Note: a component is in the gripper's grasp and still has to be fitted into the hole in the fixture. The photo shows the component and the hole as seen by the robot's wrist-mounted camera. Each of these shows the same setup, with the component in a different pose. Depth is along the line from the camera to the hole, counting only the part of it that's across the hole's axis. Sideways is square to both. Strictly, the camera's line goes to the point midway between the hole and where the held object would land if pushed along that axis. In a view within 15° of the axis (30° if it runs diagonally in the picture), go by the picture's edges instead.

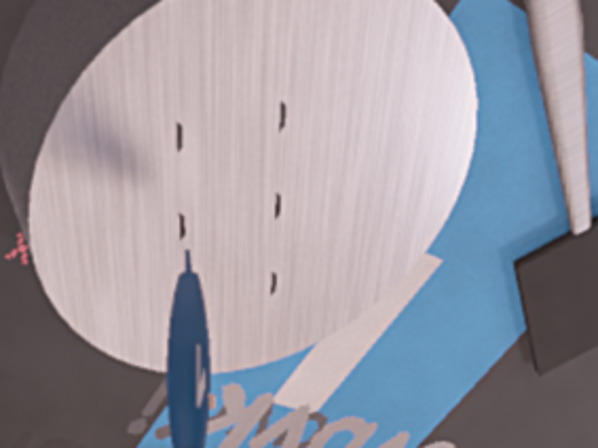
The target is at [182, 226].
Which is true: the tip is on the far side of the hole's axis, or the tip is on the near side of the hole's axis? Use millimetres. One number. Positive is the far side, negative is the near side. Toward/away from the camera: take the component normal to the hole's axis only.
-4

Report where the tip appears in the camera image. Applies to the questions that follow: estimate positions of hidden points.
[189, 256]

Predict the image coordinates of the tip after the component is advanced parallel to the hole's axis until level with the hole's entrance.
[167, 213]

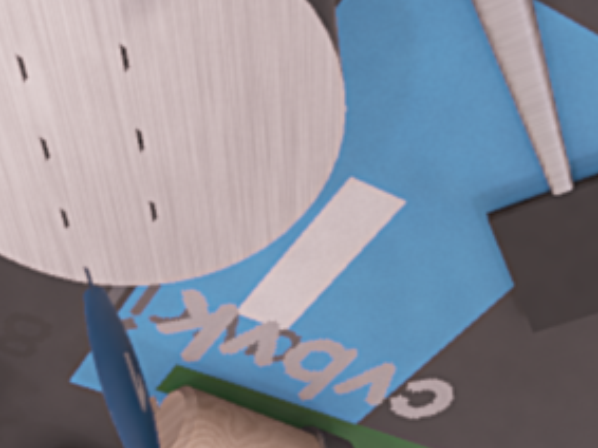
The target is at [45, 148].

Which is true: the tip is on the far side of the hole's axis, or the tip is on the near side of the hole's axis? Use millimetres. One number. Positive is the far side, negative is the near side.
-5

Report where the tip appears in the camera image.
[88, 273]

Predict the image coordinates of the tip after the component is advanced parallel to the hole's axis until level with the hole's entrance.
[97, 129]

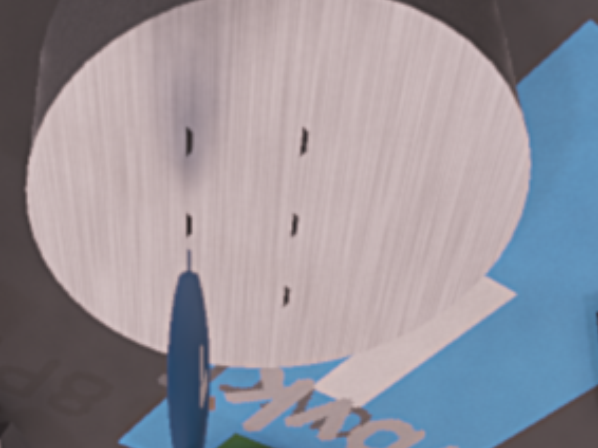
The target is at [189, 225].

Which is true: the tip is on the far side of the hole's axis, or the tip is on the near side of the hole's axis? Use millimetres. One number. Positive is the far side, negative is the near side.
0

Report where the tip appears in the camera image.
[188, 256]

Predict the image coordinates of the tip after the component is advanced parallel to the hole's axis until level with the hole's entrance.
[189, 225]

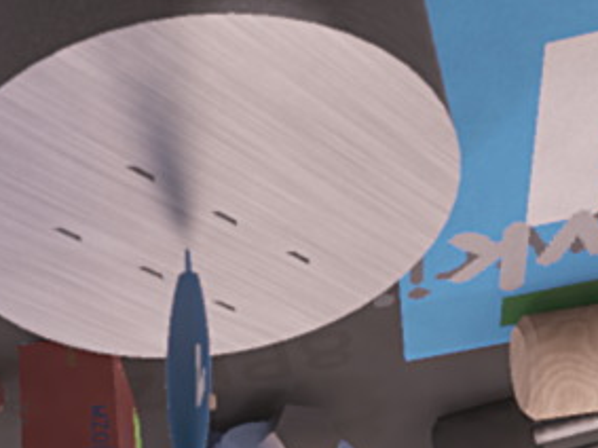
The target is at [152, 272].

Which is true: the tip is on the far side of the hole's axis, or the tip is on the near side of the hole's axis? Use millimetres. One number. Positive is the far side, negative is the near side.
-4

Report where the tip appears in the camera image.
[189, 256]

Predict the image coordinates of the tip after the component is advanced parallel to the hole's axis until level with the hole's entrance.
[188, 253]

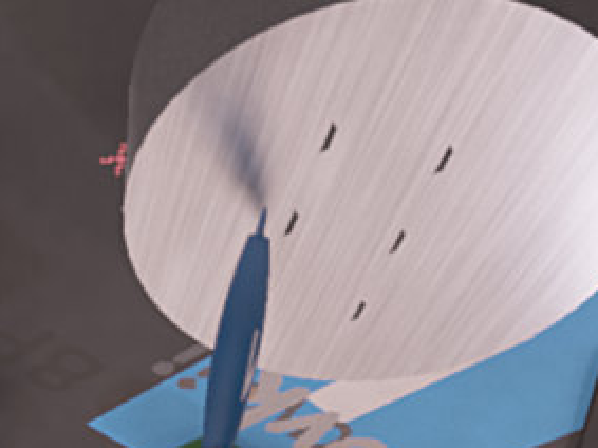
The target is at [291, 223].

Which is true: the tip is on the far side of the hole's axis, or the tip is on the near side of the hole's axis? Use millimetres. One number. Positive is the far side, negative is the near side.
-3

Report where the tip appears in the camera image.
[263, 212]

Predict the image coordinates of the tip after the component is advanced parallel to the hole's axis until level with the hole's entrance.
[263, 209]

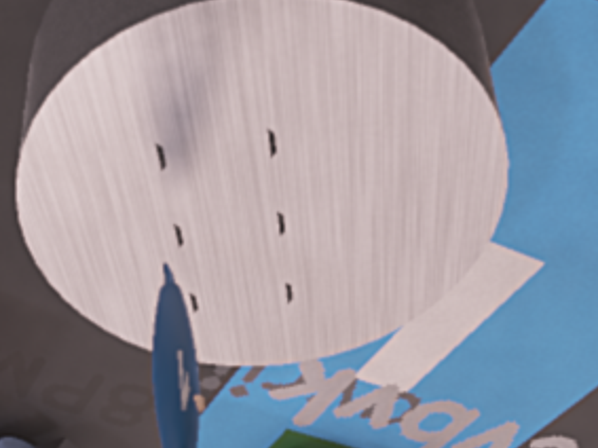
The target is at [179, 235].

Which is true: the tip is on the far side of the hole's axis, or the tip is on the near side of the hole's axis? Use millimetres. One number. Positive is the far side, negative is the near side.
-2

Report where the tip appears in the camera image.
[169, 269]

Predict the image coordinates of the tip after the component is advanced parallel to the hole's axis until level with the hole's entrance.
[170, 226]

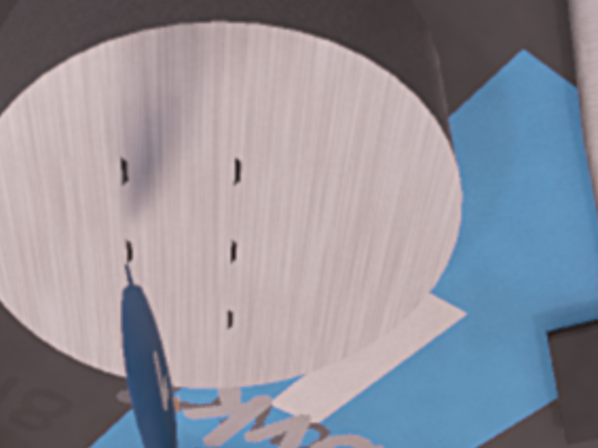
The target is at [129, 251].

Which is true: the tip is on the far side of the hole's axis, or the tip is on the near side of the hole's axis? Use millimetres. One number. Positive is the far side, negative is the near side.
-1

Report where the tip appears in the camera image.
[129, 271]

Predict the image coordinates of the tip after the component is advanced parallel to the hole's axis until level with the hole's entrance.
[130, 245]

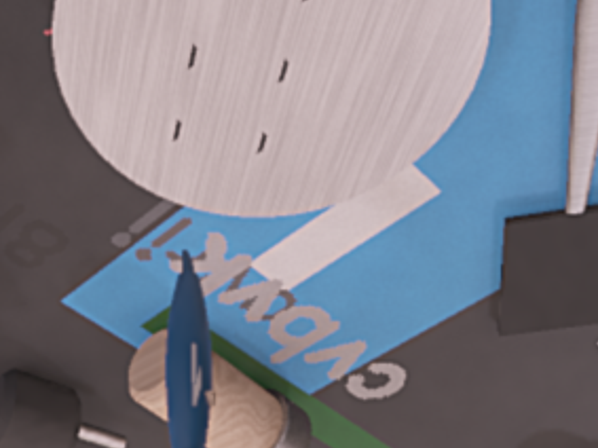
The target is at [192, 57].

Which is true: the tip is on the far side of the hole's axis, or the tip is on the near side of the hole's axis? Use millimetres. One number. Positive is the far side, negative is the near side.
-1

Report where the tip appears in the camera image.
[188, 256]

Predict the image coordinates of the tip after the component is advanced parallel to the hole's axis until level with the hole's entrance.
[189, 51]
